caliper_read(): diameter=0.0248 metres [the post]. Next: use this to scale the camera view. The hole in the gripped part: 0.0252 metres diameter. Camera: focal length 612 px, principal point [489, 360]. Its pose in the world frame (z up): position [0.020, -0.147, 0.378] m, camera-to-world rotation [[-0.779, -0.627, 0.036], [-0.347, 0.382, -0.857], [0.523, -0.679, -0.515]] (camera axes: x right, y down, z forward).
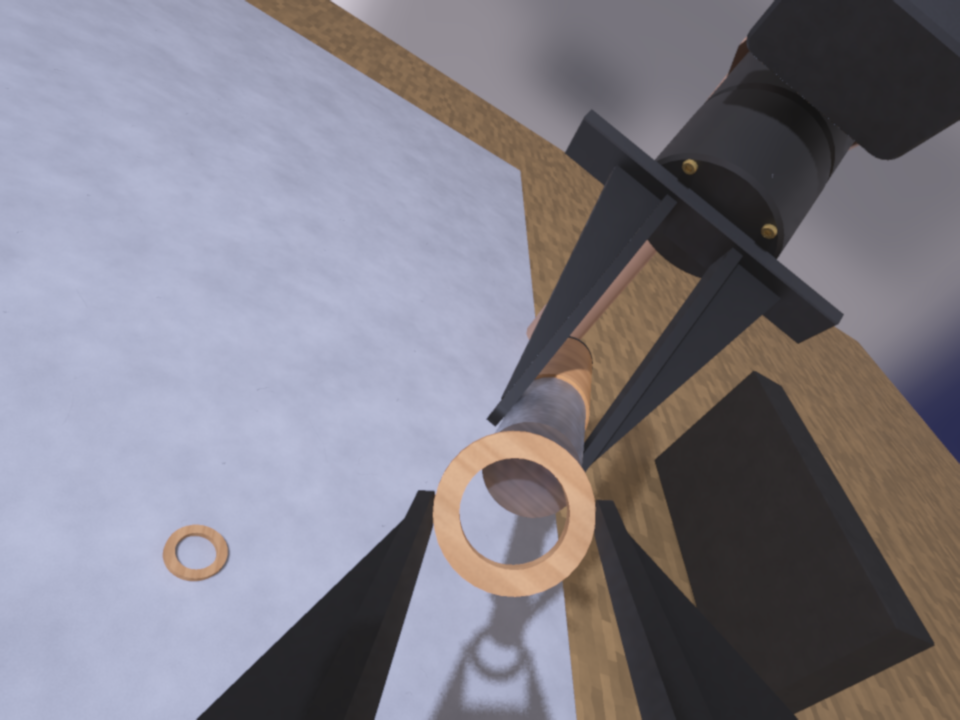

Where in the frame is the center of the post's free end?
[530, 470]
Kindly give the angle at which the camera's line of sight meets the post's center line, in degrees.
20°
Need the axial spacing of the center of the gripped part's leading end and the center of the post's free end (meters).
0.0101 m
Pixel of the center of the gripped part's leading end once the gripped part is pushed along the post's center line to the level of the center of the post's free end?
[518, 494]
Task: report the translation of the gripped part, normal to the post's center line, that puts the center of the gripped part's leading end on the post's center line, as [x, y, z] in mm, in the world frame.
[1.6, -2.0, 6.5]
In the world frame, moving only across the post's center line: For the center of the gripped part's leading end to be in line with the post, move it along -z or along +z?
+z
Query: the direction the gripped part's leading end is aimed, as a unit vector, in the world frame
[0.03, -0.82, -0.57]
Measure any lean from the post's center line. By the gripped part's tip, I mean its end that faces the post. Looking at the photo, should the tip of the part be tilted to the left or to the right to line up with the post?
To the right.
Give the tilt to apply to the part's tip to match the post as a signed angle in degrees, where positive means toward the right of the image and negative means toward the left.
+8°
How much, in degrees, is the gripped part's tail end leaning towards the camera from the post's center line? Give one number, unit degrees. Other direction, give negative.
15
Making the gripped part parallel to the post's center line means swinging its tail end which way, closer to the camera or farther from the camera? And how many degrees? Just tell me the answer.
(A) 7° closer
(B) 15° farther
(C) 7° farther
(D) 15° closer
B
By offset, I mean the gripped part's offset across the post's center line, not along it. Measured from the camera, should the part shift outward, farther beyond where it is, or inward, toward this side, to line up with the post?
Inward
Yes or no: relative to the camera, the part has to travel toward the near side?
Yes
